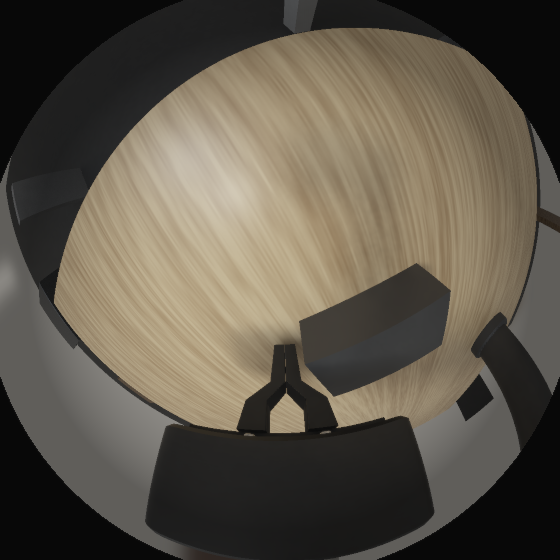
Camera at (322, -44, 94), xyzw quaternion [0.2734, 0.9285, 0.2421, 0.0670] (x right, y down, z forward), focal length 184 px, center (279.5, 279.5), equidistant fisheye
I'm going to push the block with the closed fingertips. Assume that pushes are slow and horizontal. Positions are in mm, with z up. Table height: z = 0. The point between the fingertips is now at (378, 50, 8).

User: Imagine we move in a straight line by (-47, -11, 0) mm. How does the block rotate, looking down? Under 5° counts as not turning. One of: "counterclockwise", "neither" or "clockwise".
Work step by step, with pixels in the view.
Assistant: The push goes from (284, 352) to (339, 315).
In the view, it goes mostly right.
The center of mass is at (378, 336). Projected to the push's height, it's at (373, 326).
The push's line passes above the center of mass.
Pushing right, above the center of mass, turns it clockwise.
Answer: clockwise
